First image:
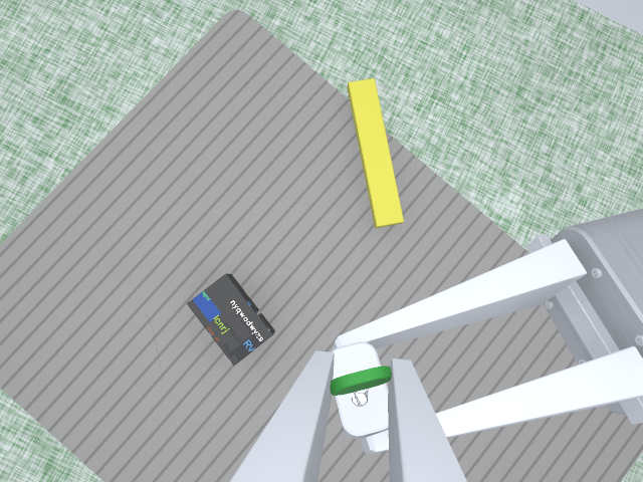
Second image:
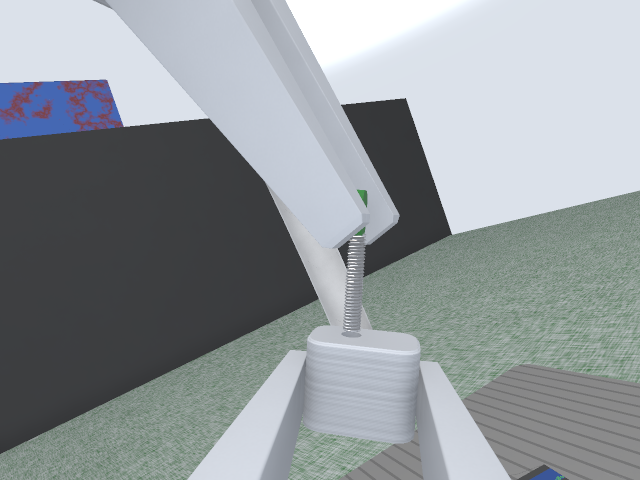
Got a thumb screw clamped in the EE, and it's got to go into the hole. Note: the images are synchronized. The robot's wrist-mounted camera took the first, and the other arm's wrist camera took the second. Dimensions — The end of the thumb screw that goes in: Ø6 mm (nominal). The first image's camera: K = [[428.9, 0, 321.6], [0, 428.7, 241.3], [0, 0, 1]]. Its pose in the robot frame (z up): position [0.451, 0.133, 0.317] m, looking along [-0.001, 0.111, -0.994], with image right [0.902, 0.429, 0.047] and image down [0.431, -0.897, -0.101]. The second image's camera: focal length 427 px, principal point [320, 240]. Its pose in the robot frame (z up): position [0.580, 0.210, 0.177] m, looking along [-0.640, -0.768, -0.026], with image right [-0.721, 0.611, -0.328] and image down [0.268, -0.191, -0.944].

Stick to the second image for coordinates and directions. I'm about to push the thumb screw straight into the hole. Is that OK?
Yes. It's lined up and straight, so slide it straight in.

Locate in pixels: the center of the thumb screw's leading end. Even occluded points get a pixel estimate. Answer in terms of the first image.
[359, 397]

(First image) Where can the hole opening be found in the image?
[359, 398]

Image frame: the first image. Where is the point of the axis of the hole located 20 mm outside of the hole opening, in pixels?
[360, 390]

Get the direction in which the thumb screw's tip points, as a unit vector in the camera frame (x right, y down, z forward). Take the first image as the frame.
[0.07, 0.46, 0.89]

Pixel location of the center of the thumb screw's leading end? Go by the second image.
[351, 329]

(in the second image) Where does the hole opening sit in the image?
[351, 334]

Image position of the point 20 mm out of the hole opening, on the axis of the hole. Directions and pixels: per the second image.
[355, 274]

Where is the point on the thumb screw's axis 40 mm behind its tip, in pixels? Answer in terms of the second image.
[359, 207]

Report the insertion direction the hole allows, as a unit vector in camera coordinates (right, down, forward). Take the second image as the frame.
[-0.06, 1.00, 0.08]

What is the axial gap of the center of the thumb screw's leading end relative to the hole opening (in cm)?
0.16 cm

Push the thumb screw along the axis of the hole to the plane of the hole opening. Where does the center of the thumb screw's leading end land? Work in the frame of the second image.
[351, 334]

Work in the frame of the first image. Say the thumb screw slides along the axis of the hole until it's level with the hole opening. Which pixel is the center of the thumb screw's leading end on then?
[359, 398]
